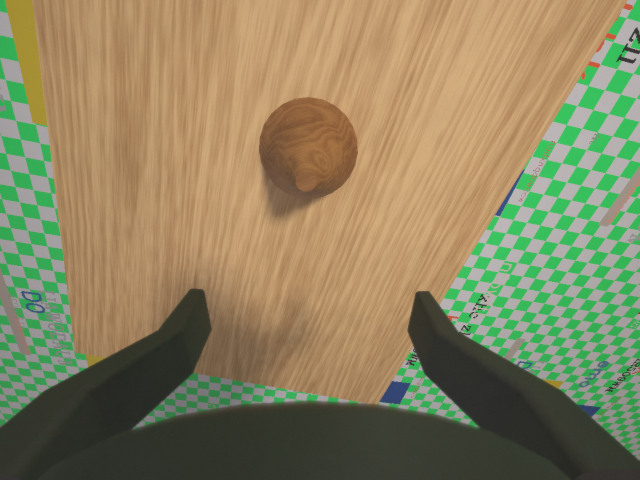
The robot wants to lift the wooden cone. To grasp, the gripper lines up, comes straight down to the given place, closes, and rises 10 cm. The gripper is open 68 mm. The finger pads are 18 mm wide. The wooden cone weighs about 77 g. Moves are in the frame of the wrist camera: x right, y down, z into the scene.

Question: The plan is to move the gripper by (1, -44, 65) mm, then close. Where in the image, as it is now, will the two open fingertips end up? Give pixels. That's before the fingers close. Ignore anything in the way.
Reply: (255, 203) and (377, 205)

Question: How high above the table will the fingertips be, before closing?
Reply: 72 mm

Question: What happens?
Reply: A finger catches its edge, and pushes it aside.

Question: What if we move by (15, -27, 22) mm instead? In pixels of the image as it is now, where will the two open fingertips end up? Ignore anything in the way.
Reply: (266, 231) and (430, 234)

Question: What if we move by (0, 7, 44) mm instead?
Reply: (242, 303) and (383, 304)

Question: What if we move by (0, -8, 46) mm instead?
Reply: (244, 272) and (382, 274)

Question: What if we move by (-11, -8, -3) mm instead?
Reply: (171, 288) and (381, 290)
